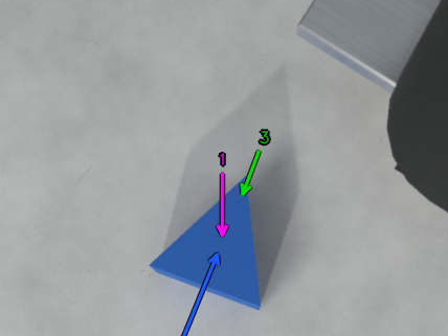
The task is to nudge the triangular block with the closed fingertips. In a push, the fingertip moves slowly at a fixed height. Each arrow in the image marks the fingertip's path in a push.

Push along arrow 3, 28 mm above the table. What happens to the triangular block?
It slides along with almost no turn.

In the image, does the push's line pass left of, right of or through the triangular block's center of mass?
Through it
